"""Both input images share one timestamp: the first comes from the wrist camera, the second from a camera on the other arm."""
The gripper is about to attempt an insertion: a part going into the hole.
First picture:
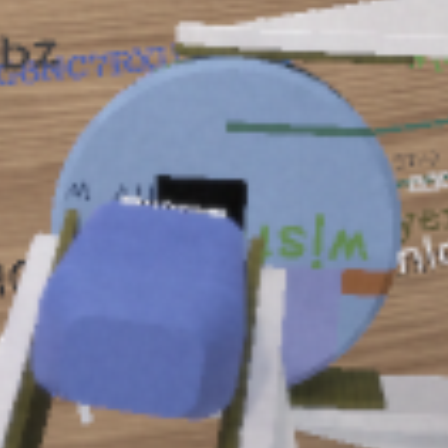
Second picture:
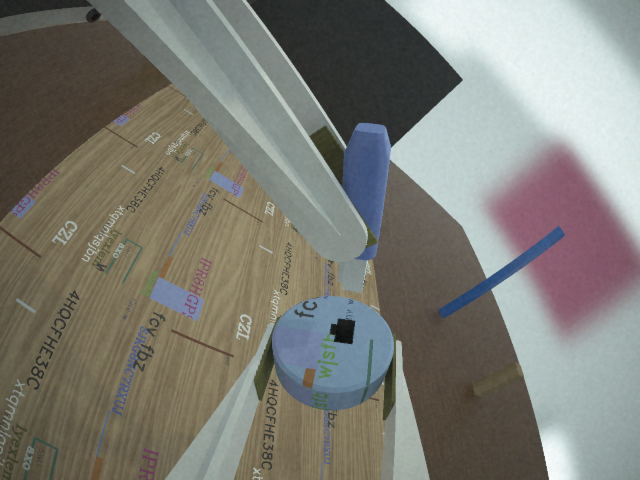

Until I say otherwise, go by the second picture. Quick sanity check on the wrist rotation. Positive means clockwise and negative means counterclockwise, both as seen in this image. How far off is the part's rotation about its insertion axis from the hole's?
5°
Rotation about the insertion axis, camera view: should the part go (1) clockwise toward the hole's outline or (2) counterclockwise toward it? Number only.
2
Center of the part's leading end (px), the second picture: (354,280)
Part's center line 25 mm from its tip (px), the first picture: (155,284)
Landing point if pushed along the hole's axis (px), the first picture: (182,196)
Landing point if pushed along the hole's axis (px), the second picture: (347,326)
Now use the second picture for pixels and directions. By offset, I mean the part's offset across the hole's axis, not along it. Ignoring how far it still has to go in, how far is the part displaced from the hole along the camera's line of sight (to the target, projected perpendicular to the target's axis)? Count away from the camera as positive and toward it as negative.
+2 mm
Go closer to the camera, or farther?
Closer.
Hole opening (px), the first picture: (200,204)
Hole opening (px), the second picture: (344,330)
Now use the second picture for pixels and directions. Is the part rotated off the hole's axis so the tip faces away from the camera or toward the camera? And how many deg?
0°
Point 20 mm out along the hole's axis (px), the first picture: (193,233)
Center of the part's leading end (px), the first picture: (170,231)
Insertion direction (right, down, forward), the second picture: [-0.03, 0.83, 0.56]
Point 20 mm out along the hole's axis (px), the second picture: (350,294)
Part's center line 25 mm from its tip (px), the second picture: (362,216)
